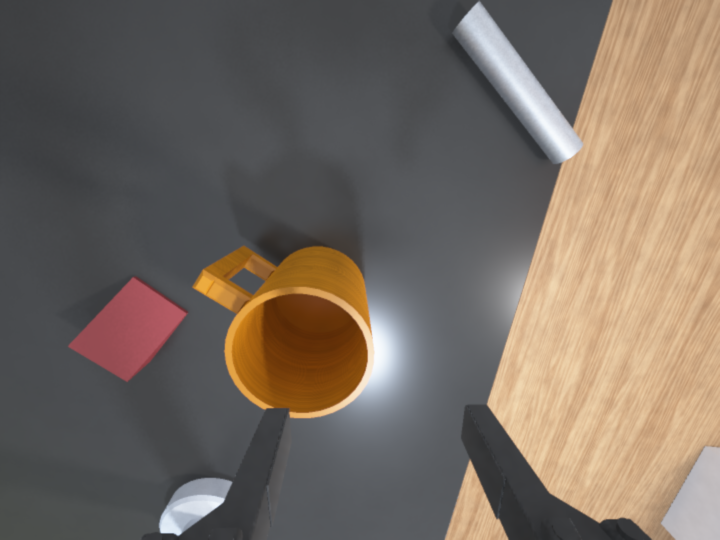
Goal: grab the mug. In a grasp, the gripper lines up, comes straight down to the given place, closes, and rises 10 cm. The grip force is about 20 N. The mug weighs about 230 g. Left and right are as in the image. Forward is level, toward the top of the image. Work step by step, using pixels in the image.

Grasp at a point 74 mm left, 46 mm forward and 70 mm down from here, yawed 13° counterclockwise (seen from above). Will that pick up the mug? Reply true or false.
Open fingertips: (174, 269) and (286, 243)
Their height above the table: 74 mm
Way in: clear.
The fingers overlap it by 11 mm from their tips.
They meet a corner or a slope.
That's too steep for friction to hold.
Answer: false
